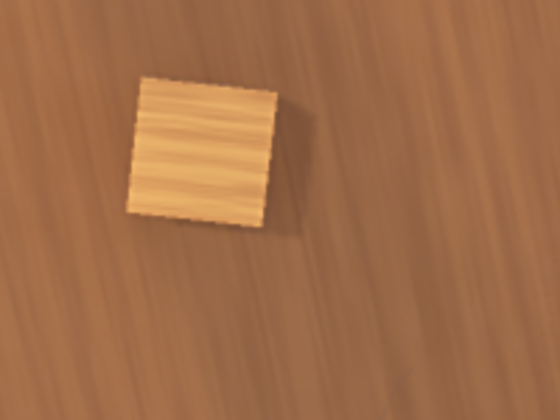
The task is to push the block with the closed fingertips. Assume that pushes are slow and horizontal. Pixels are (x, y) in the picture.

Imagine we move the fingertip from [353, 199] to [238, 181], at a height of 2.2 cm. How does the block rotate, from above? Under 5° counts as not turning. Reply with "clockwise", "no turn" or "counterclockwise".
clockwise
